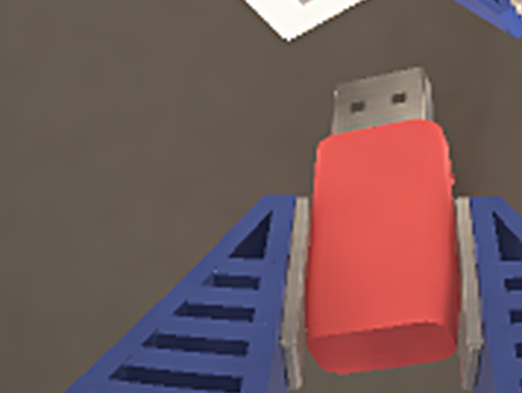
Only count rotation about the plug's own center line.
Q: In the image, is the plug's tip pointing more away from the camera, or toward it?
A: Away

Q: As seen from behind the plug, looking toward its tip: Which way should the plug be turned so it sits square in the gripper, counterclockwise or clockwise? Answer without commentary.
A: Clockwise
